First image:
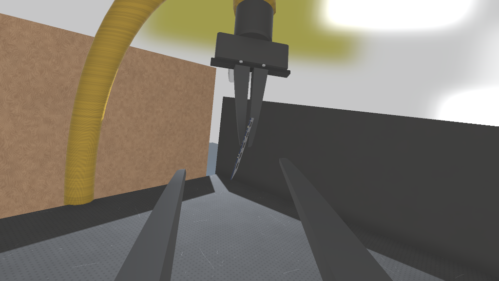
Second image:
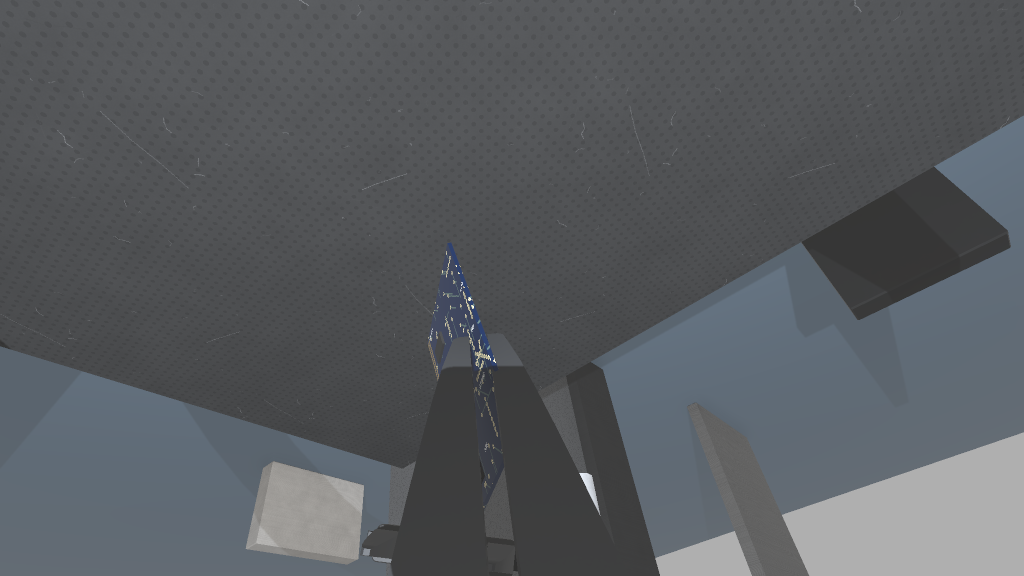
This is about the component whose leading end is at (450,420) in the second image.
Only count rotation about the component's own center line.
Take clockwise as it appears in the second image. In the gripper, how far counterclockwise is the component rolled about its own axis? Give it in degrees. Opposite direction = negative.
11

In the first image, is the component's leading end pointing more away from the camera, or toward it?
Toward

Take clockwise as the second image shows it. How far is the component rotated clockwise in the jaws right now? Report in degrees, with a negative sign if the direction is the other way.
-11
